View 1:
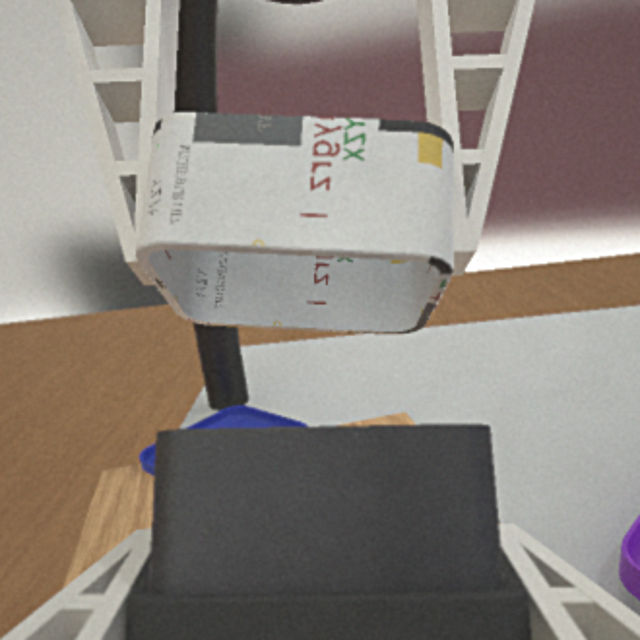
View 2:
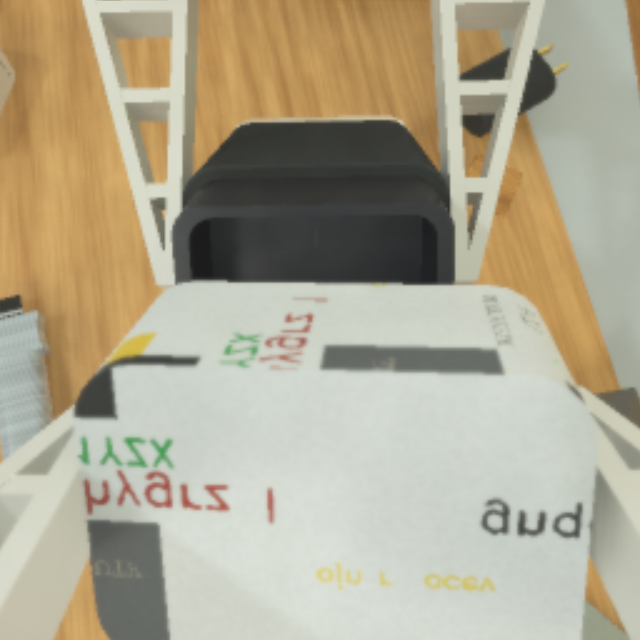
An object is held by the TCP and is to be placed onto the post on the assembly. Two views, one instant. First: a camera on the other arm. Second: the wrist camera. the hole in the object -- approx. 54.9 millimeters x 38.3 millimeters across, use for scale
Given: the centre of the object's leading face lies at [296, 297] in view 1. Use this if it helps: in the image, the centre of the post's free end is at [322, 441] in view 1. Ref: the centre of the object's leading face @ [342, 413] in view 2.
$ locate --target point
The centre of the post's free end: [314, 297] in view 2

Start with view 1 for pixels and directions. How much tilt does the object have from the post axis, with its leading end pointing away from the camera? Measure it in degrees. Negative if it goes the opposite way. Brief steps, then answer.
Leading end at [296, 297]
20 mm back along its center line: [302, 212]
If it were straight, that would be at [295, 212]
The difference has a component of 0.1 px away from the camera
At about 2.44 px/mm, that's 0.1 / 2.44 = 0.0 mm
Its back end leans asin(0.0 / 20) = 0° that way
So: 0

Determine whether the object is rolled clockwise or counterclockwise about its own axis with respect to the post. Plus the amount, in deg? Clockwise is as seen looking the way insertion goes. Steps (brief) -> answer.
Across its leading end, its midline runs from [157, 290] to [437, 304]
Matched to the post, that would run from [157, 290] to [437, 304]
So it's rolled about 0°
So: 0°

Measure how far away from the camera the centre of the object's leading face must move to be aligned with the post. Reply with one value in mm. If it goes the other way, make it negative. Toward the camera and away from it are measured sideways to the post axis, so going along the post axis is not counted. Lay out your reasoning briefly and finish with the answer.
View 1: leading end at [296, 297], post at [322, 441]
View 2: leading end at [342, 413], post at [314, 297]
Let g be the gap along the axis, d the offset away from view 1's camera, and s the offset to the right in view 1
s ≈ -4.7 mm
In view 1 it looks 30.7 mm out along the axis: 0.99 g - 0.13 d = 30.7
In view 2 it looks 17.4 mm out along the axis: 0.37 g + 0.92 d + 0.1 s = 17.4
Solving: g = 31.9 mm, d = 6.6 mm
So: -6.6

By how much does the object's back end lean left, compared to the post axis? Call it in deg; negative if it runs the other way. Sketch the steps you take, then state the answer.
Leading end at [296, 297]
20 mm back along its center line: [302, 212]
If it were straight, that would be at [295, 212]
The difference has a component of 7.2 px right
At about 4.53 px/mm, that's 7.2 / 4.53 = 1.6 mm
Its back end leans asin(1.6 / 20) = 5° that way, so its leading end points left
So: -5

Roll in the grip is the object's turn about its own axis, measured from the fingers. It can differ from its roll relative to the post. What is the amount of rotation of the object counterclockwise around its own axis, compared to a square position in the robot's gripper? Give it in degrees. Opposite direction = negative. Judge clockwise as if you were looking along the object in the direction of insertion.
0

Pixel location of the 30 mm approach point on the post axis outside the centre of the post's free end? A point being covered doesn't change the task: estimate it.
[319, 292]

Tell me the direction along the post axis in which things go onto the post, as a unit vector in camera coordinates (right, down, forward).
[0.02, 0.97, -0.22]

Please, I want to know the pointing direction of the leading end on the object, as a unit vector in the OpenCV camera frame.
[-0.06, 0.97, -0.23]

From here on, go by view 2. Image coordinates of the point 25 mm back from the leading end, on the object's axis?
[328, 524]

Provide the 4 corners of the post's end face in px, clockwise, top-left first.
[169, 207], [456, 202], [451, 383], [183, 386]

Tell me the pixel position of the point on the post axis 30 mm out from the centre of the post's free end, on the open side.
[309, 370]

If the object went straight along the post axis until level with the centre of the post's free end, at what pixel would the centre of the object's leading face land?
[339, 327]

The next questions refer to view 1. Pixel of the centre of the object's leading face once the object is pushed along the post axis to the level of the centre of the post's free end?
[298, 446]
